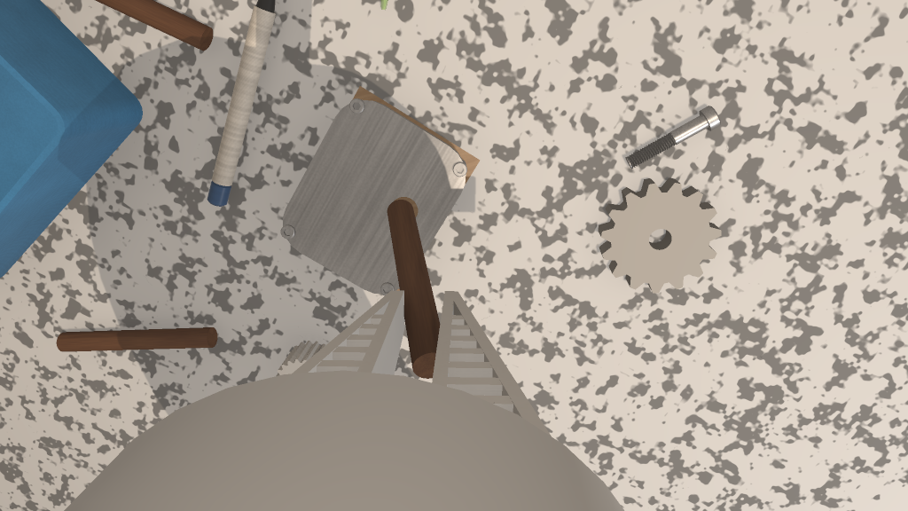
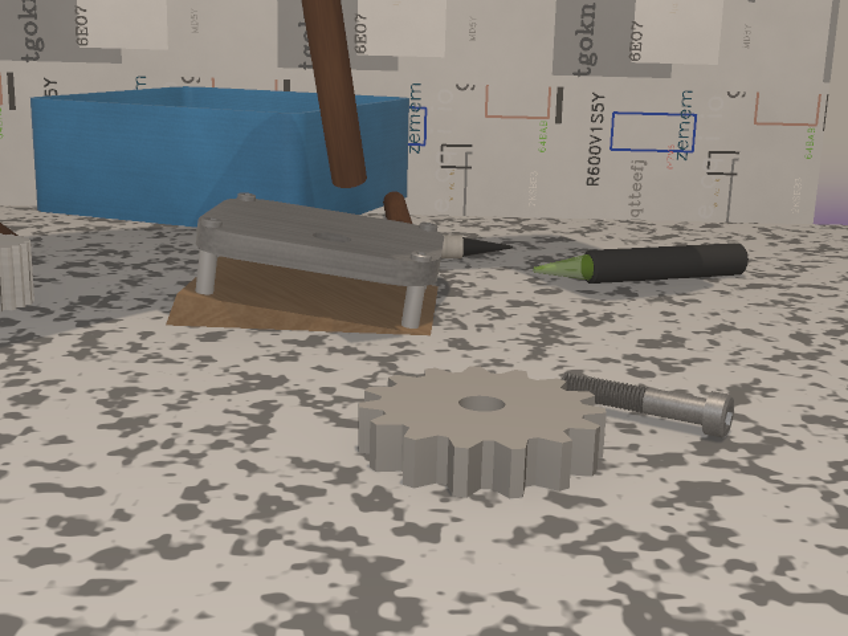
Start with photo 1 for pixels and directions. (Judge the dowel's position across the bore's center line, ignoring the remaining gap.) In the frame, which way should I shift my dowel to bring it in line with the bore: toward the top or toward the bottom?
bottom
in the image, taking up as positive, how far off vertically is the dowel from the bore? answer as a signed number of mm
+2.7 mm
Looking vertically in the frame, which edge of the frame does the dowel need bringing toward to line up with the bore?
The bottom edge
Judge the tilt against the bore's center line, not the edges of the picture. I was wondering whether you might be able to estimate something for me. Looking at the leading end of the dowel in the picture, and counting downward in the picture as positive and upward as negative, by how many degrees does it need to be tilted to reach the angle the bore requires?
+22°
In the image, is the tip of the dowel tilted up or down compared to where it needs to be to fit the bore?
up
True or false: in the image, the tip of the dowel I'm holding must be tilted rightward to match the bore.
True
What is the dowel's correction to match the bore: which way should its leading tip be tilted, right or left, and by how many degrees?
Right, 11 degrees
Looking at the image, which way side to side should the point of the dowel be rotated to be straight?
Right
